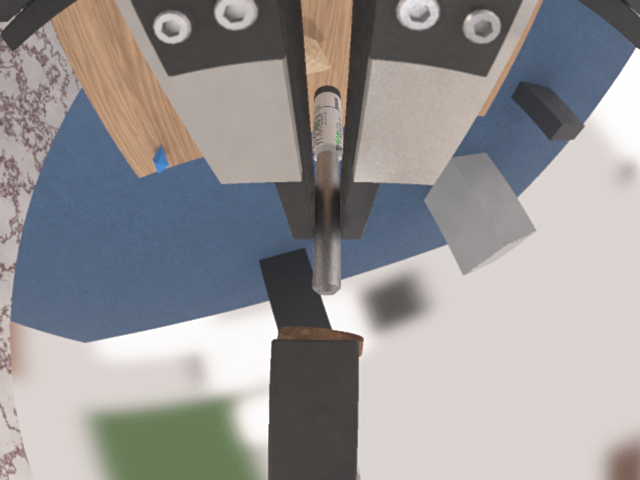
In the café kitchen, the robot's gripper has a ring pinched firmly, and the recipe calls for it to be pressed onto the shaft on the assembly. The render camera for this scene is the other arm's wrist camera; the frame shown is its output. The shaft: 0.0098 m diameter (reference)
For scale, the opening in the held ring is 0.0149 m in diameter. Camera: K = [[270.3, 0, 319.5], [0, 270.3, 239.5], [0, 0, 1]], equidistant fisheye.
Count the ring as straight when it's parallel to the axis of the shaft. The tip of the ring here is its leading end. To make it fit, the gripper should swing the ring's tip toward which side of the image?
Left
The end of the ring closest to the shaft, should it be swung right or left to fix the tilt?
It should be swung left.
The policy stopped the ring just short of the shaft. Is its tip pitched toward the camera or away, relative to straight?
Its tip is pitched toward the camera.
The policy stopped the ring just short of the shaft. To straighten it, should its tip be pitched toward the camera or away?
Its tip should be pitched away from the camera.
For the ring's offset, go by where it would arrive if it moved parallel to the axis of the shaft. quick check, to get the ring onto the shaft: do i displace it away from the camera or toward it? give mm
away from the camera, 3.4 mm
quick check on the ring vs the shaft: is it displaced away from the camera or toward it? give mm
toward the camera, 3.4 mm
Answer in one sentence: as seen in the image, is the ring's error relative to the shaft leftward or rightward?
Its error is leftward.
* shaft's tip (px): (326, 293)
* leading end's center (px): (321, 333)
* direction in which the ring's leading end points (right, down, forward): [0.10, -0.98, 0.19]
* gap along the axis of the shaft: 0.0139 m
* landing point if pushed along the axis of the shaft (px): (321, 291)
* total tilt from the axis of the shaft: 15°
